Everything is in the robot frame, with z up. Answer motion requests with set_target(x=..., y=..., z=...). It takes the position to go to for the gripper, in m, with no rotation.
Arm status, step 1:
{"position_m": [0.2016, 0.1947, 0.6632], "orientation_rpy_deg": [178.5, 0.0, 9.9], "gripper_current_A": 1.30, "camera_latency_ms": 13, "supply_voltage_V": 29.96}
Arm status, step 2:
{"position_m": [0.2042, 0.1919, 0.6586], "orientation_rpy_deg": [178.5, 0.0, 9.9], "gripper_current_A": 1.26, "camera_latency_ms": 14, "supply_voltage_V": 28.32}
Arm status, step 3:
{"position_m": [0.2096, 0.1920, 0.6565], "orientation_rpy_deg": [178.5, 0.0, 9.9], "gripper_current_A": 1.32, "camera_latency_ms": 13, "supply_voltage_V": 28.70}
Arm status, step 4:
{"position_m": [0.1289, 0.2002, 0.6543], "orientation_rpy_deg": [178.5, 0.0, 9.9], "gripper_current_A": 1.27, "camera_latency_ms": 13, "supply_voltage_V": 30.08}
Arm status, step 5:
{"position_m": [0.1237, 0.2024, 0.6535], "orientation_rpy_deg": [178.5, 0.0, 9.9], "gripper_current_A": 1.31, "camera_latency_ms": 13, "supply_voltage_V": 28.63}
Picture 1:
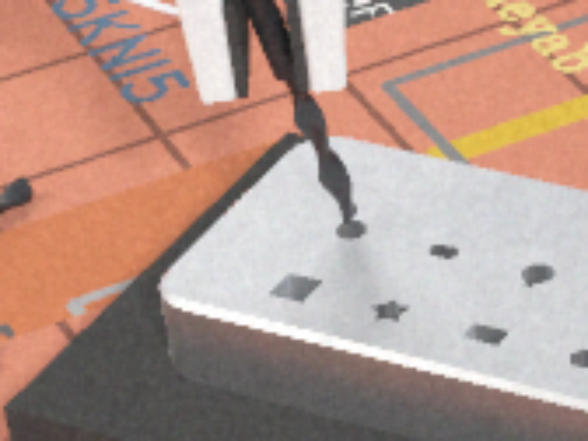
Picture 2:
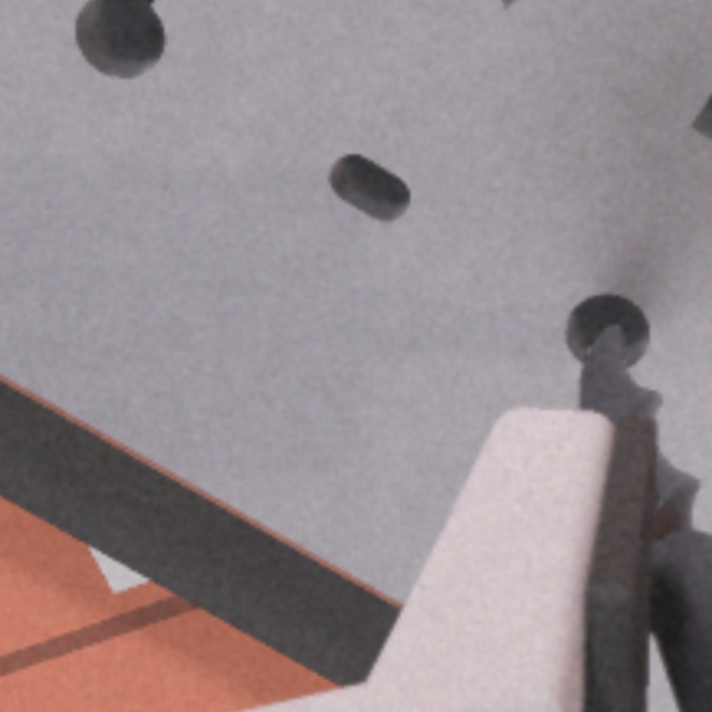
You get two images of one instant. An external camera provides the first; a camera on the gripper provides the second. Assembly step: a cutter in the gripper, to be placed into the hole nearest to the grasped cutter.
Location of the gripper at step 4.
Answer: [0.1289, 0.2002, 0.6543]

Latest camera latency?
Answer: 13 ms
